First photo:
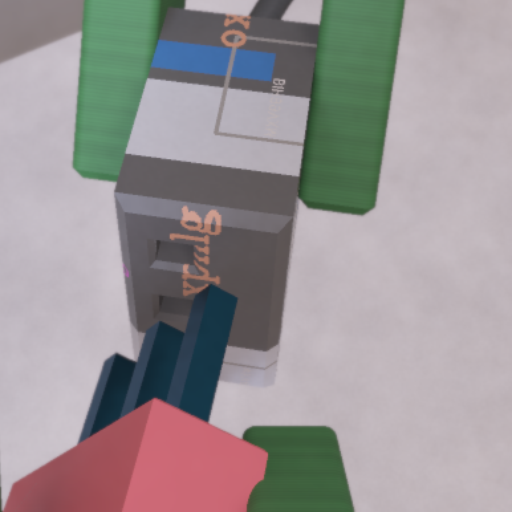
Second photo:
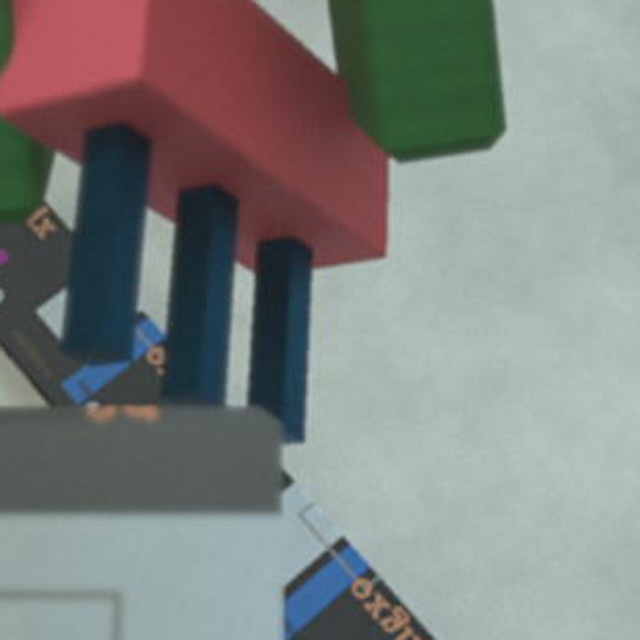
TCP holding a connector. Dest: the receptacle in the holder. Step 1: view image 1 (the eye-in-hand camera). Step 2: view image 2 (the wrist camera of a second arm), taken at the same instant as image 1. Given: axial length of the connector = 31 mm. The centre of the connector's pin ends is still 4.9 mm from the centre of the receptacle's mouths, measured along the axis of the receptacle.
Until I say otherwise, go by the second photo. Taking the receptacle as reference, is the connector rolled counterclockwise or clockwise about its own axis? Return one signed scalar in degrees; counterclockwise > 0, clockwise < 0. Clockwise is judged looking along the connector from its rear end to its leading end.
-31
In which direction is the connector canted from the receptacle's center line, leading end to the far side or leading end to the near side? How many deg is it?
0°
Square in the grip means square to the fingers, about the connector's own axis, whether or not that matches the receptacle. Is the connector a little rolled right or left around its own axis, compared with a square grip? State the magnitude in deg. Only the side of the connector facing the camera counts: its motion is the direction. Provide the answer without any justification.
31° left
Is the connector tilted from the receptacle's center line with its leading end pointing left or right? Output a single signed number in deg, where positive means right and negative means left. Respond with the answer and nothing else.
-3
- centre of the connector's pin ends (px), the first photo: [165, 331]
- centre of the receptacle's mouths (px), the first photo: [176, 310]
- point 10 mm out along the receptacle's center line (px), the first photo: [160, 382]
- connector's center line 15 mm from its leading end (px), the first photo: [132, 449]
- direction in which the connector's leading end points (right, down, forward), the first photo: [0.22, -0.73, 0.64]
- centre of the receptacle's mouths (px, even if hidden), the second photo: [190, 475]
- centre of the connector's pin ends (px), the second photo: [192, 401]
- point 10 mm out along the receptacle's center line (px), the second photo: [193, 349]
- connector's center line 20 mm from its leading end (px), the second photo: [211, 160]
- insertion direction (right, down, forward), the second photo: [0.00, 0.92, -0.39]
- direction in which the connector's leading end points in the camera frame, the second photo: [-0.05, 0.92, -0.39]
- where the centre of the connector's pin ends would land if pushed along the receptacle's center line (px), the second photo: [191, 466]
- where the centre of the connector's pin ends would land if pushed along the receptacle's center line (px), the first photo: [173, 296]
